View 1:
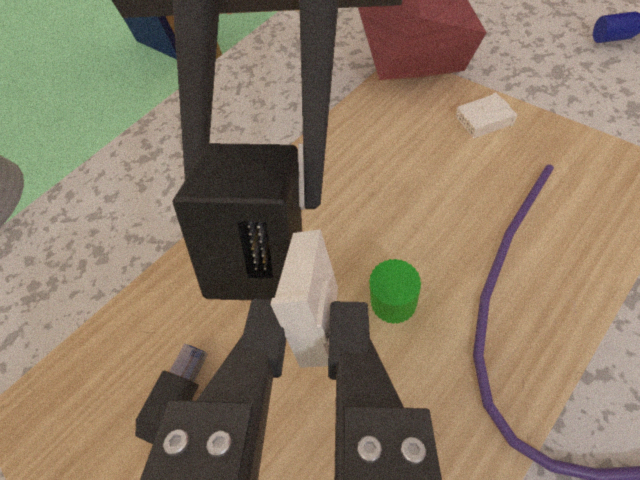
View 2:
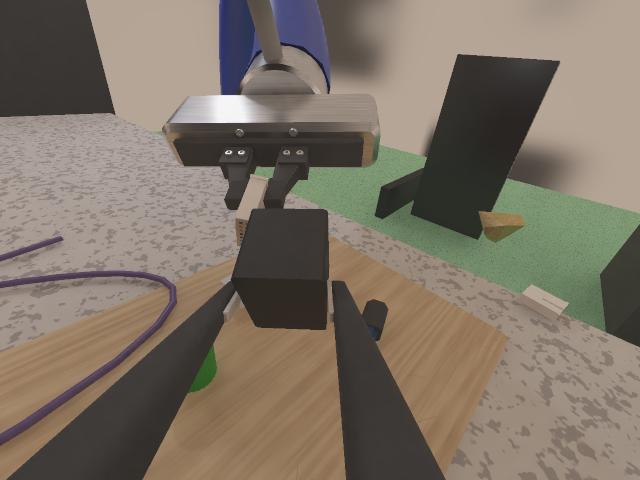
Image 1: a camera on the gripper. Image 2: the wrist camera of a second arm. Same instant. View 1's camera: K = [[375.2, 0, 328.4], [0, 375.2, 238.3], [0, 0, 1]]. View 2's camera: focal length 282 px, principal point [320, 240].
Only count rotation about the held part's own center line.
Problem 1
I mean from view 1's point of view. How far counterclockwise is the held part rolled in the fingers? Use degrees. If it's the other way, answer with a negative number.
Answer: 13.5
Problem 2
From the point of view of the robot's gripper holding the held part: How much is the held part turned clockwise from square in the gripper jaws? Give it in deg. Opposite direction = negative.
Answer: -13.5
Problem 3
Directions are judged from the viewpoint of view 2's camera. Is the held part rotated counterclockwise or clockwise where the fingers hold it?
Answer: clockwise
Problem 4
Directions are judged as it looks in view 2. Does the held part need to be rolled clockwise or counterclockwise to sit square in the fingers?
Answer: counterclockwise
